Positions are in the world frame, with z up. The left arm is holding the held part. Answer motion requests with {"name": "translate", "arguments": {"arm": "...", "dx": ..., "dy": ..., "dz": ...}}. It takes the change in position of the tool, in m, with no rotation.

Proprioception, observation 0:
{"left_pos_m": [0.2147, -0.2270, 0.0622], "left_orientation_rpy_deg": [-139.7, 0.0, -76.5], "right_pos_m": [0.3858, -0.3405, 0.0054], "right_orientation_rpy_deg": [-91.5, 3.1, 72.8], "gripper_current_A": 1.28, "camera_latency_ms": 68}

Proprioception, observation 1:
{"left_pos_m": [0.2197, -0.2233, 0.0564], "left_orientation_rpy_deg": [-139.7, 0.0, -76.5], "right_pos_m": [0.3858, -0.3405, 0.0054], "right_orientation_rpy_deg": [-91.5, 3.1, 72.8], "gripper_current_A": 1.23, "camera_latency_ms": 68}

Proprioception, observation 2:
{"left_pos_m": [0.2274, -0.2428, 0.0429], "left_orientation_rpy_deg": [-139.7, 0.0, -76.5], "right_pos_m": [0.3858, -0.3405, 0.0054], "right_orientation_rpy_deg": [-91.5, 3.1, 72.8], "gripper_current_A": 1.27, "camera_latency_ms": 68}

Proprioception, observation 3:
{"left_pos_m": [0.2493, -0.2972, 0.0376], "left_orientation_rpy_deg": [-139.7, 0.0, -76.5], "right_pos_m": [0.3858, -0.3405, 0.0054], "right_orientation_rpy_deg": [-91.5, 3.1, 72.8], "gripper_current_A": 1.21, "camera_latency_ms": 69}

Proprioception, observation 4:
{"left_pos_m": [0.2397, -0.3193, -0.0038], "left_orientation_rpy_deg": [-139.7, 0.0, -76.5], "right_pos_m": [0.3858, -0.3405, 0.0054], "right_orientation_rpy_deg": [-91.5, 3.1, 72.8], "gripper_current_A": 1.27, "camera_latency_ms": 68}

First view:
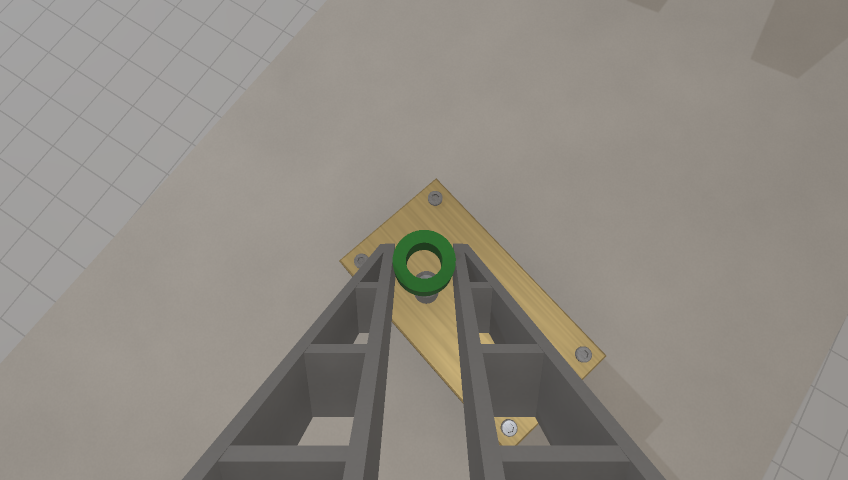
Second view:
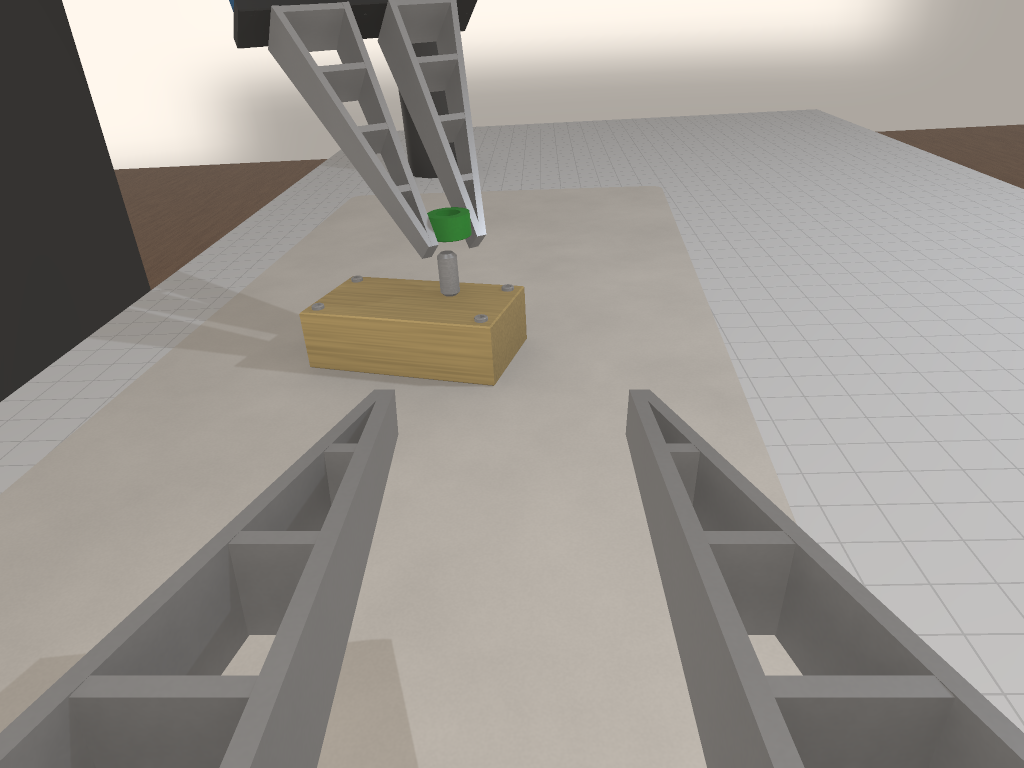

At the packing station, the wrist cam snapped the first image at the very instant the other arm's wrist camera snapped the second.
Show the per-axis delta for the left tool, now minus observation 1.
[0.0200, -0.0960, -0.0602]

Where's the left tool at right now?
[0.2397, -0.3193, -0.0038]

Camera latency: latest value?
68 ms
